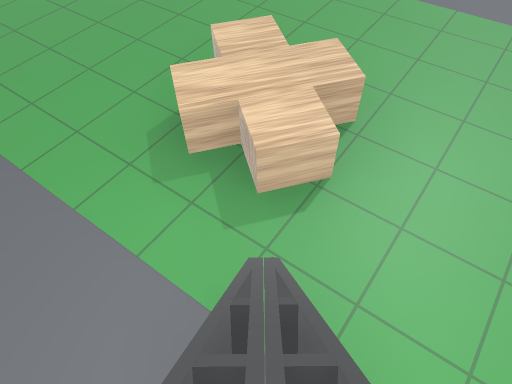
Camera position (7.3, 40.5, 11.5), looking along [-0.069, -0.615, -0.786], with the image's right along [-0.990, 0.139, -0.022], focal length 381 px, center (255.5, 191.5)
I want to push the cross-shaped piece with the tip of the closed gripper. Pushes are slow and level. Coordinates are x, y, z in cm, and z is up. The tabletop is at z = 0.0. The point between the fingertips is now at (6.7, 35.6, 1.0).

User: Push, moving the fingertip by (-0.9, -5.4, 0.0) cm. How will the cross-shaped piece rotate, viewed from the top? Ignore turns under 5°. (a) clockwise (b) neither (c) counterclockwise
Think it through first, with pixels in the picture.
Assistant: The push goes from (263, 279) to (264, 146).
In the picture, it goes mostly up.
The center of mass is at (265, 93).
The push's line passes through the center of mass.
Pushing up, through the center of mass, slides it with almost no turn.
Answer: b

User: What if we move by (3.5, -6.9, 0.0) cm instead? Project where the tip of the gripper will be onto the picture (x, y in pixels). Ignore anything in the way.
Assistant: (152, 133)
